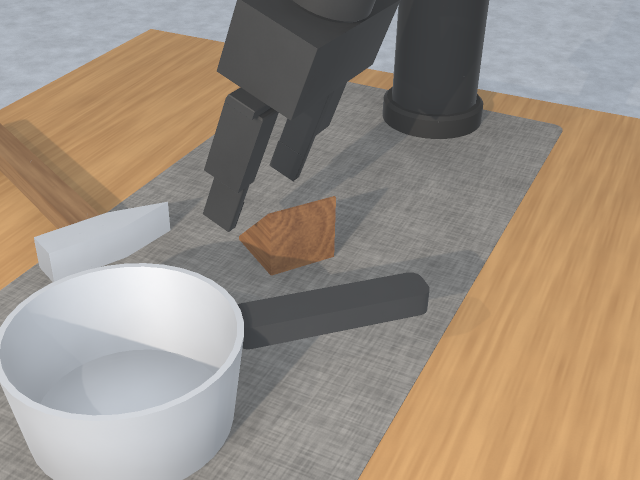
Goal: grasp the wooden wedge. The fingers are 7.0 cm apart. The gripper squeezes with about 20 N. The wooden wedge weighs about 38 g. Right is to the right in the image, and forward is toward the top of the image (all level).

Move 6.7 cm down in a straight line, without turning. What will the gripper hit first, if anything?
The wooden wedge
